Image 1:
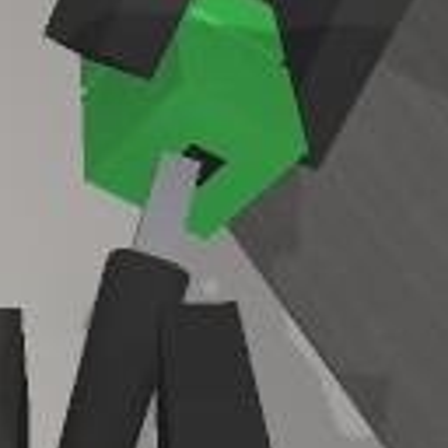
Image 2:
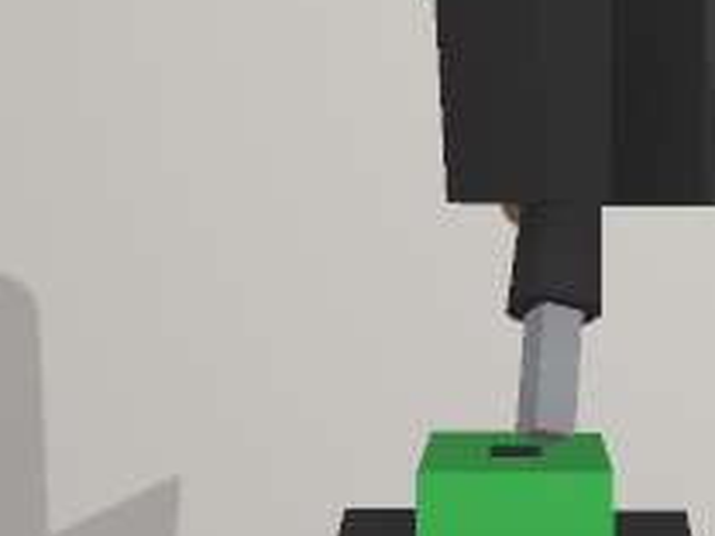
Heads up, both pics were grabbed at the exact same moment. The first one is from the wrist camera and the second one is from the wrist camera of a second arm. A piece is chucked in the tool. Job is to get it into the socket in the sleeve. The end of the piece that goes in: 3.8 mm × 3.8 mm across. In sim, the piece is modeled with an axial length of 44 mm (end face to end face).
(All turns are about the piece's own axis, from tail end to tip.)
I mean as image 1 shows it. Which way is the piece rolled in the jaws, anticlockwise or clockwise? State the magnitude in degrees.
Clockwise, 9°
